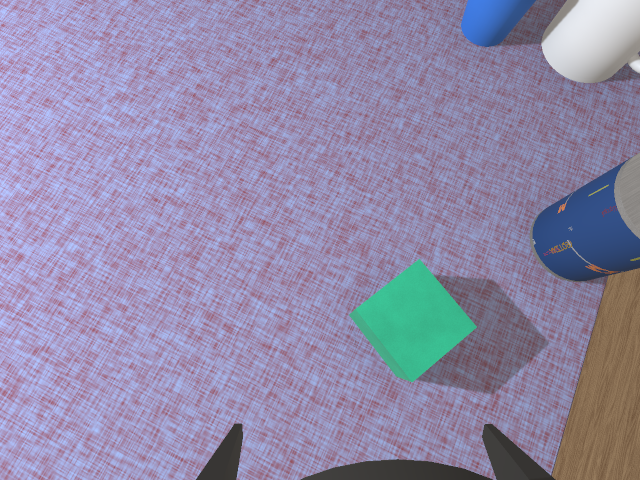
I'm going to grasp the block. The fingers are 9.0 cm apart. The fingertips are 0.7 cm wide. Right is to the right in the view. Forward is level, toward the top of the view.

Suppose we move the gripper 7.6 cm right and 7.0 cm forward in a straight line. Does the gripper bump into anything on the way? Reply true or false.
false
